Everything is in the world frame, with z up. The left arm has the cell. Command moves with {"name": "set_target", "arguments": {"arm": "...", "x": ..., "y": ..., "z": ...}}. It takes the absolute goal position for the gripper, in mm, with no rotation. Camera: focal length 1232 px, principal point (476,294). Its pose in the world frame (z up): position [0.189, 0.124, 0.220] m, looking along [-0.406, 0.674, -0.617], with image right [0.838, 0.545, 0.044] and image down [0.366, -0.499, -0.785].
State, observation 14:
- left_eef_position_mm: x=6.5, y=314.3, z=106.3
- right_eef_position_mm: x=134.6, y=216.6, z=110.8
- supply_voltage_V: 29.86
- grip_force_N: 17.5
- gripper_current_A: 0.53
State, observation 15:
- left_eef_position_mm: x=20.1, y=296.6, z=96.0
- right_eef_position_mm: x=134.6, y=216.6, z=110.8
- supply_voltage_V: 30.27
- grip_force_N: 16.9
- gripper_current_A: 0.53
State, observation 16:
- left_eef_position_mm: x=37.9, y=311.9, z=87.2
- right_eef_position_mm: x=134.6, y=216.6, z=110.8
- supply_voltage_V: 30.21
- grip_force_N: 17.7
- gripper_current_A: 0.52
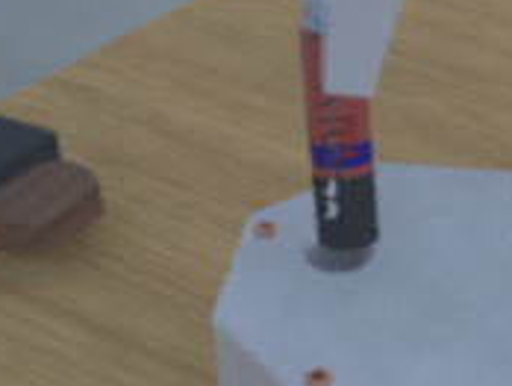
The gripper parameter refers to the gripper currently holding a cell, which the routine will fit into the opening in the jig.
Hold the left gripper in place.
{"name": "set_target", "arguments": {"arm": "left", "x": 37.9, "y": 311.9, "z": 87.2}}
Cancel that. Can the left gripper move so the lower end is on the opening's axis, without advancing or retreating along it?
{"name": "set_target", "arguments": {"arm": "left", "x": 34.6, "y": 312.1, "z": 87.2}}
